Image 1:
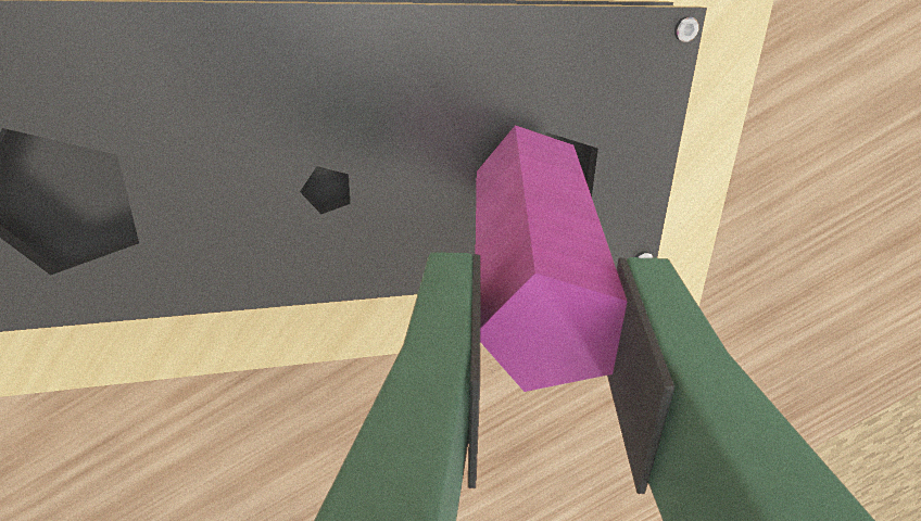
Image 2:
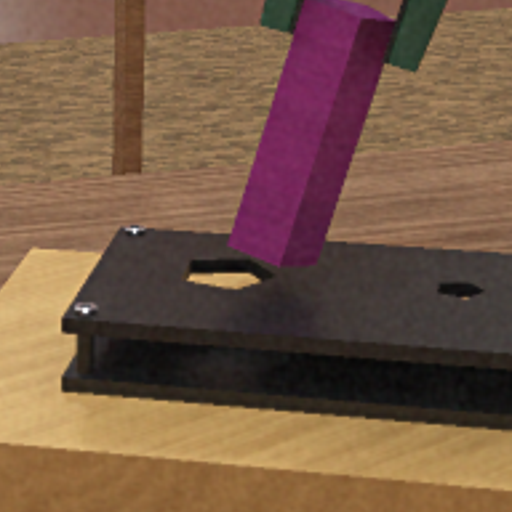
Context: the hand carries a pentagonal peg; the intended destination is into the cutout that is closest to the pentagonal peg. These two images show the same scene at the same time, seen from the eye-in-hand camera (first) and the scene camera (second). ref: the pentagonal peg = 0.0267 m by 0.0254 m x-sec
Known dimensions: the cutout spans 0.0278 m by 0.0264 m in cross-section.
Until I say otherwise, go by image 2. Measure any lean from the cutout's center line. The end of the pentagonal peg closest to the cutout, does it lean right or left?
It leans left.

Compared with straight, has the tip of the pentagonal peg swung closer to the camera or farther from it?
closer

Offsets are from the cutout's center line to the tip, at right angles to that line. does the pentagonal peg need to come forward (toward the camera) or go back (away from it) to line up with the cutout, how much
back, 7 mm

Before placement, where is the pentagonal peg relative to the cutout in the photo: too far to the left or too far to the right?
It's too far to the right.
